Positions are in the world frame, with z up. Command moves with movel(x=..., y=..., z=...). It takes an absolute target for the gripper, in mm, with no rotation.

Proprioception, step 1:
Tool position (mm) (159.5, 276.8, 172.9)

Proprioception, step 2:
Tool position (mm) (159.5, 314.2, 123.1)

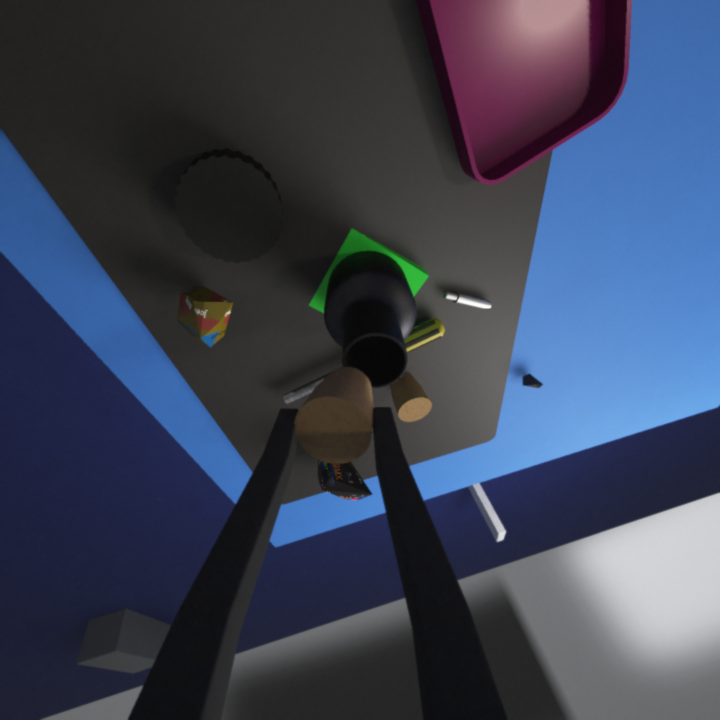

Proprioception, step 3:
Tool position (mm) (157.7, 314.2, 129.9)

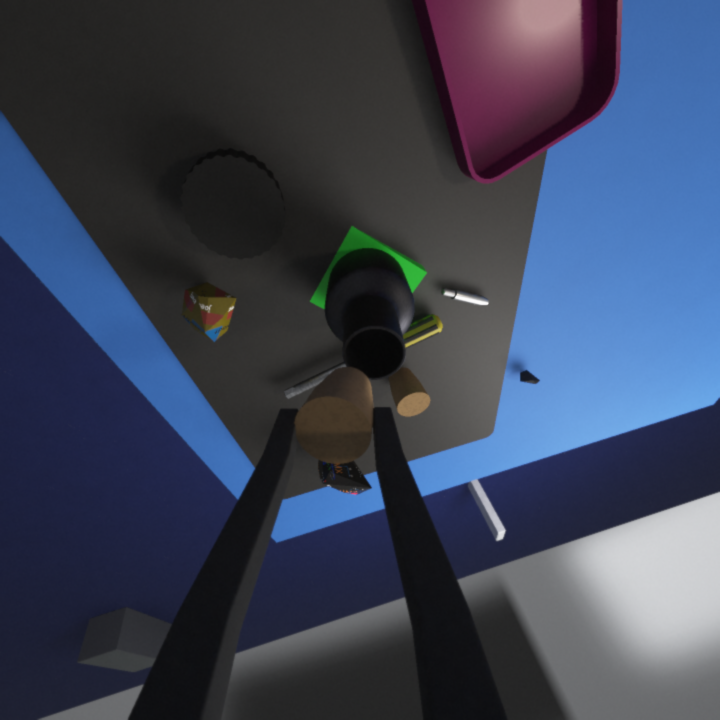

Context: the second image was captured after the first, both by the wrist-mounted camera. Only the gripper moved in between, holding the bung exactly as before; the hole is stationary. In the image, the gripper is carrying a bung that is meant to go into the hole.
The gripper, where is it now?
(157.7, 314.2, 129.9)
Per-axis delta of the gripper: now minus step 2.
(-1.8, 0.0, 6.8)
